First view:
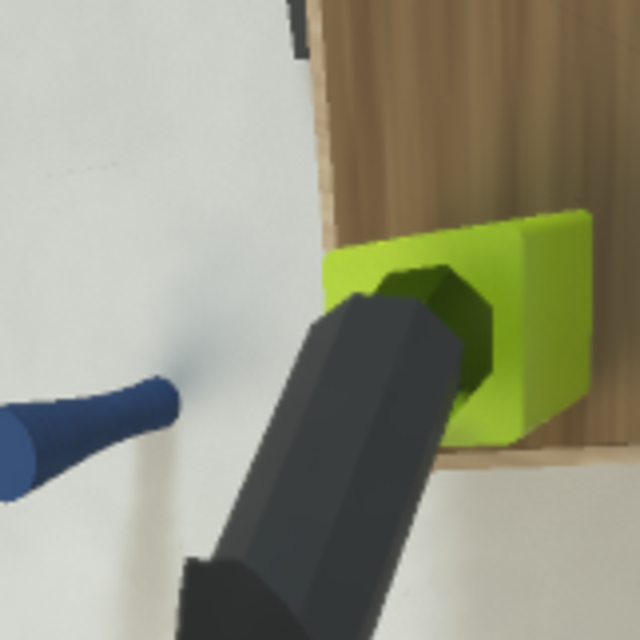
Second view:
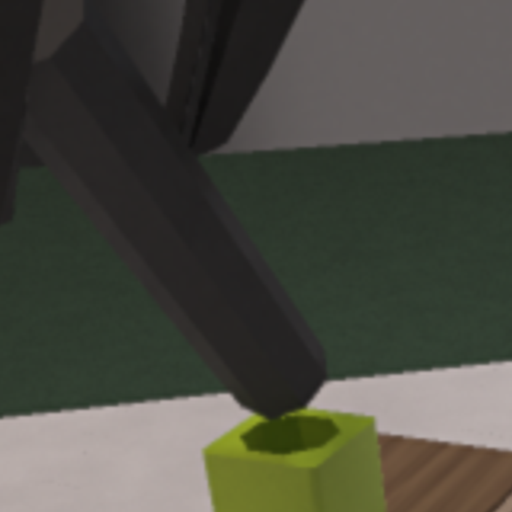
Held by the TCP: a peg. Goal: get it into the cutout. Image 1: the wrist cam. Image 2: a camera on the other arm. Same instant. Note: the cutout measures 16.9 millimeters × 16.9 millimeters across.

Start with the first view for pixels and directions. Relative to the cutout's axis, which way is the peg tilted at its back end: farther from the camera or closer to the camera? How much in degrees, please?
Farther, 9 degrees

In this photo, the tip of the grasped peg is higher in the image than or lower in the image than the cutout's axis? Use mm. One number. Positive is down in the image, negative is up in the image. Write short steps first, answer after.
Tip at [385, 357], cutout at [420, 346]
Gap along the axis ≈ 10.8 mm
Pushed straight in, it lands at [420, 344]
Its miss has a component of 1.2 px up in the image
Scale that way ≈ 8.87 px/mm
Offset = 1.2 / 8.87 = 0.1 mm
So: -0.1

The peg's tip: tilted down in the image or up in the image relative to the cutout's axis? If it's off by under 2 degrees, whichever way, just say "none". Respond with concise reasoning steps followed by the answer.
Tip at [385, 357]
30 mm back along its center line: [302, 571]
If it were straight, that would be at [260, 404]
The difference has a component of 175.9 px down in the image
At about 10.62 px/mm, that's 175.9 / 10.62 = 16.6 mm
Its back end leans asin(16.6 / 30) = 34° that way, so its tip points up in the image
So: Up
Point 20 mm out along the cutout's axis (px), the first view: [352, 371]
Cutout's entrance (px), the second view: [290, 434]
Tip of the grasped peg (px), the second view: [282, 377]
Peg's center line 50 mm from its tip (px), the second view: [140, 183]
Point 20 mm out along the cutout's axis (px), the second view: [274, 328]
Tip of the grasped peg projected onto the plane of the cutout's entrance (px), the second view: [290, 433]

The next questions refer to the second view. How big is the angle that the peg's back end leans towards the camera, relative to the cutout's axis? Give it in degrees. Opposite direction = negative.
+30
